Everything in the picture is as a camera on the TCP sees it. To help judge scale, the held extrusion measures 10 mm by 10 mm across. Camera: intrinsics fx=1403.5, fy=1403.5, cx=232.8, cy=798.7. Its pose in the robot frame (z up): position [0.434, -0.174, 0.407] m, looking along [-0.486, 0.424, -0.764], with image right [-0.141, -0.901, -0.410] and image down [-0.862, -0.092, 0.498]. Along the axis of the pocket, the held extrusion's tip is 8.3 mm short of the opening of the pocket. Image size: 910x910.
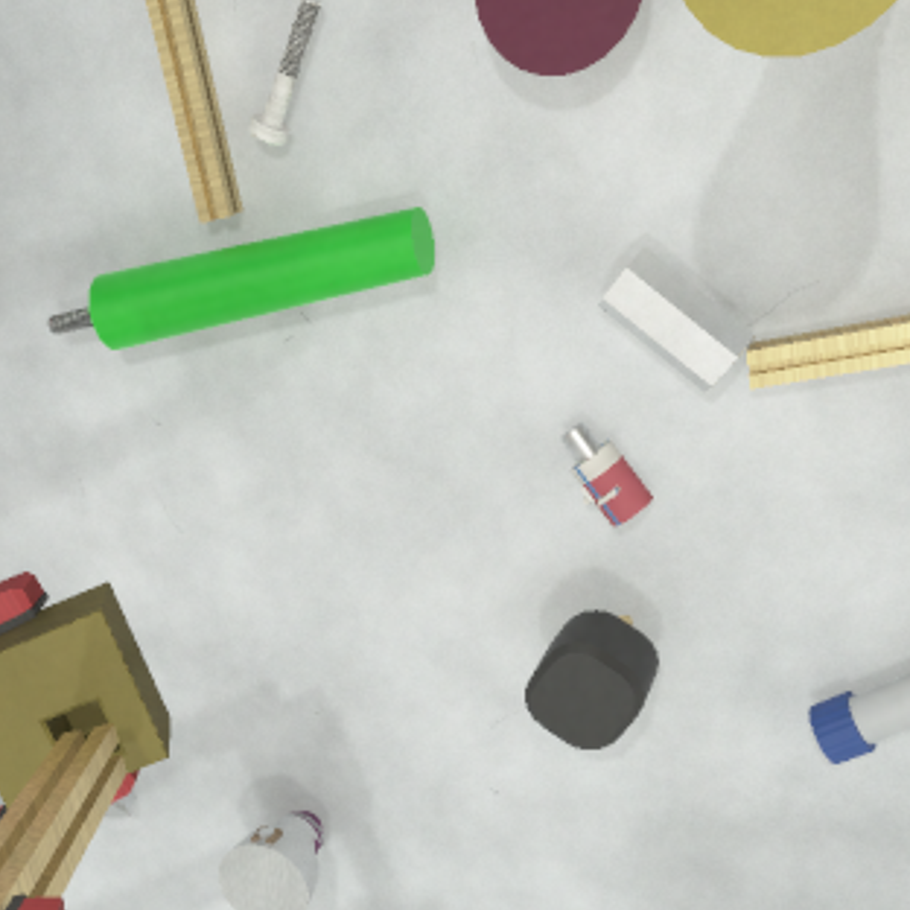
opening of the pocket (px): [82, 736]
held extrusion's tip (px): [95, 752]
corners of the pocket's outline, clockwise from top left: [44, 722], [96, 701], [120, 751], [68, 771]
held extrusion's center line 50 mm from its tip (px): [34, 851]
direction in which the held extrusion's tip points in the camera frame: [0.10, -0.34, 0.94]
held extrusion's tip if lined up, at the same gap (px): [79, 751]
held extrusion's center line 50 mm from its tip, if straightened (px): [72, 860]
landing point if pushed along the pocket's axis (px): [98, 738]
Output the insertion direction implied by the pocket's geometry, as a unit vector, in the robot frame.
[-0.13, 0.45, -0.88]
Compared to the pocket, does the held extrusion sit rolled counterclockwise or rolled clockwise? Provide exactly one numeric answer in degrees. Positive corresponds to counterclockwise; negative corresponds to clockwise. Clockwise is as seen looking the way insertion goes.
-9
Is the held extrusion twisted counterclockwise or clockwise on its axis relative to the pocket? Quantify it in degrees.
clockwise, 9°
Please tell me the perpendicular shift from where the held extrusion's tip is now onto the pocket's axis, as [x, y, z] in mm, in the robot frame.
[0.8, 2.6, 1.2]
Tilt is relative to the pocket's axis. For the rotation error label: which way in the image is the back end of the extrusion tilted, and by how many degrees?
Left, 7°
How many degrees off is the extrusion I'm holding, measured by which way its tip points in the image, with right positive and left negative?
7°
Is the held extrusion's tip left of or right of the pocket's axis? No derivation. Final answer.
right
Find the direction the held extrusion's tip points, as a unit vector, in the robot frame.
[-0.18, 0.34, -0.92]
